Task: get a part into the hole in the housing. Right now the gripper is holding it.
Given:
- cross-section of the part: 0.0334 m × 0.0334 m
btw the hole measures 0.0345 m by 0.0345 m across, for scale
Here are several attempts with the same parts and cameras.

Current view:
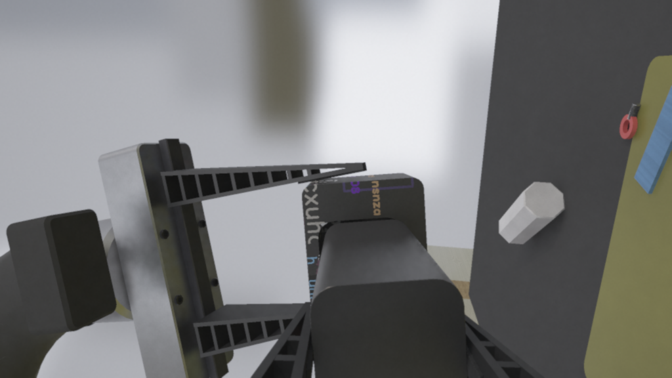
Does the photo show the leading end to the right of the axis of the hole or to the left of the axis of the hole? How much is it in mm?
Right, 2.2 mm

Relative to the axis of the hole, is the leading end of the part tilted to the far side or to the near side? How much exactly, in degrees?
0°

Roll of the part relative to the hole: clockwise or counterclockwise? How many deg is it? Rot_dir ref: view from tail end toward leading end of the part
0°

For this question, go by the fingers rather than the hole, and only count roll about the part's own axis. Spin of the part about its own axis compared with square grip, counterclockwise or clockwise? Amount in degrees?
Counterclockwise, 6°

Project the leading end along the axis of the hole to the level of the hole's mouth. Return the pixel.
[368, 261]

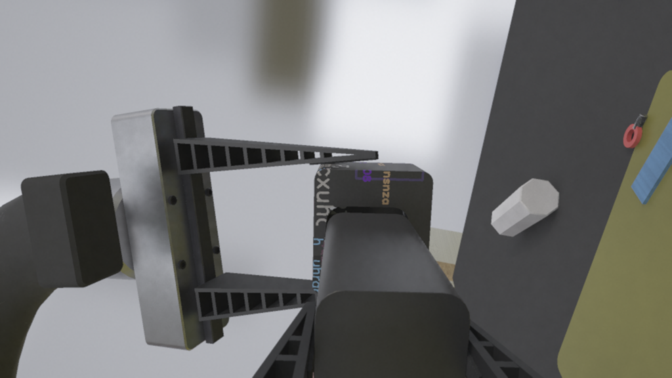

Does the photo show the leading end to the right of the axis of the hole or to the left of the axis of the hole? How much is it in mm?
0.0 mm

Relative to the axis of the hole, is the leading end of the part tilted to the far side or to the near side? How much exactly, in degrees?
0°

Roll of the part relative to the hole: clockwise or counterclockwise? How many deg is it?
0°

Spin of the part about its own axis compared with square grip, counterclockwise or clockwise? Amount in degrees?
0°

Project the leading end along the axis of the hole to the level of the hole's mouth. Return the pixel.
[366, 247]
